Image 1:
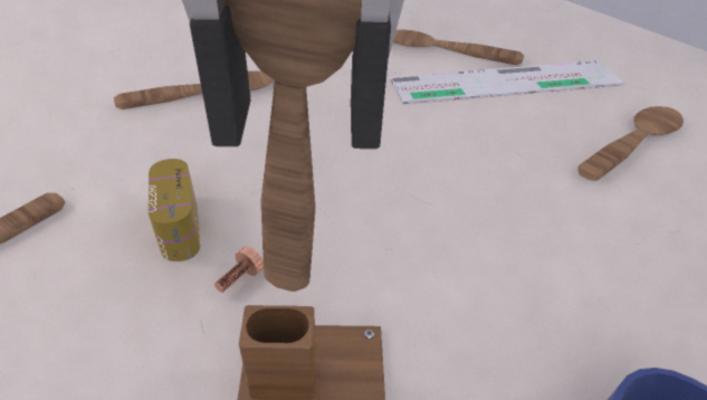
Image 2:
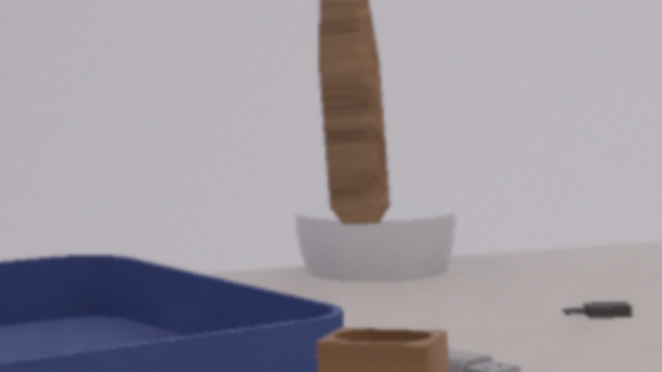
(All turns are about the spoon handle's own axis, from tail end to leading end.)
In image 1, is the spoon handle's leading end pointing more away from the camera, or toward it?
away
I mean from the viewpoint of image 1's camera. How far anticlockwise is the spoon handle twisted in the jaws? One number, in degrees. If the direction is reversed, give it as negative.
-14
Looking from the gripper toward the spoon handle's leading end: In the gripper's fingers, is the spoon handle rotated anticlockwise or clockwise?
clockwise
